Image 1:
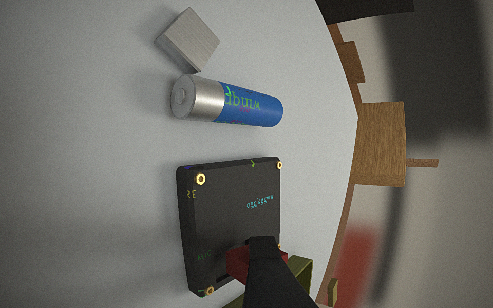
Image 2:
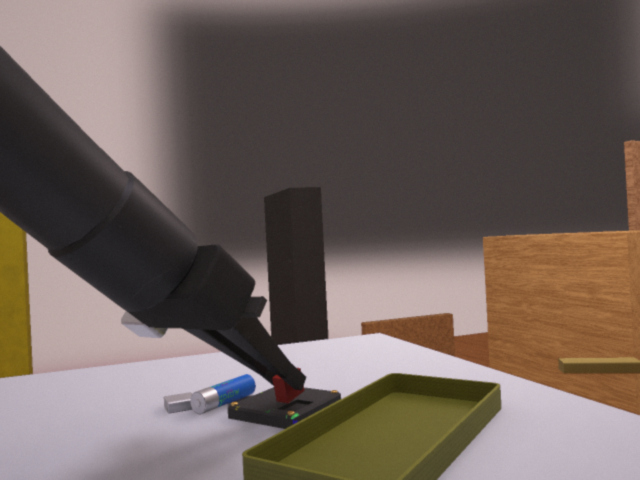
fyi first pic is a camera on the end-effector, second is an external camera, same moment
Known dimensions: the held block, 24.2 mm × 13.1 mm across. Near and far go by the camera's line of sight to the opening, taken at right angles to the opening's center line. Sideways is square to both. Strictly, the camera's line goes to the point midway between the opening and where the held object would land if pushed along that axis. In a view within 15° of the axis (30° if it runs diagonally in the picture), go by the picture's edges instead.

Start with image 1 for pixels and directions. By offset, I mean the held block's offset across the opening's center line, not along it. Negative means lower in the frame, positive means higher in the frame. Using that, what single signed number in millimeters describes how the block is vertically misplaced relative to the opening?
+4.5 mm

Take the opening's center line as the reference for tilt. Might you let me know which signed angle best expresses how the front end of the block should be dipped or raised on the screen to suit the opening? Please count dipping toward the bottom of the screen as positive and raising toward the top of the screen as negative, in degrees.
+7°

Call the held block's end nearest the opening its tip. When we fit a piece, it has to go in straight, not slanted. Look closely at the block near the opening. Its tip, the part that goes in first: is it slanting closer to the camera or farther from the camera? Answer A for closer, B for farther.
B

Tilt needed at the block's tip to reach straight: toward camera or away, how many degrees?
Toward, 9°

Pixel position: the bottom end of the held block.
[243, 255]

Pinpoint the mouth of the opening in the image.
[233, 260]

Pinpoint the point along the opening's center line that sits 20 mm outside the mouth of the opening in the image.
[261, 271]

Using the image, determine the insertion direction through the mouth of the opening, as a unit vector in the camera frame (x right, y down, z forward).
[-0.77, -0.02, 0.64]

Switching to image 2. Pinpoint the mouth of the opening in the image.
[295, 405]

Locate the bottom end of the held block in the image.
[290, 396]

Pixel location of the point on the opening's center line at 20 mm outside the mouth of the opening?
[294, 382]

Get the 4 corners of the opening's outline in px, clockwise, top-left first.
[276, 408], [297, 399], [314, 401], [294, 411]

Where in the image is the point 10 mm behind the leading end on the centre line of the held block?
[288, 385]

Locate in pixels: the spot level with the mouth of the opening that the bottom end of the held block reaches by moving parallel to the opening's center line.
[291, 404]

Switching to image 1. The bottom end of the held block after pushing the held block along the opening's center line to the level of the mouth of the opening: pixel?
[234, 252]
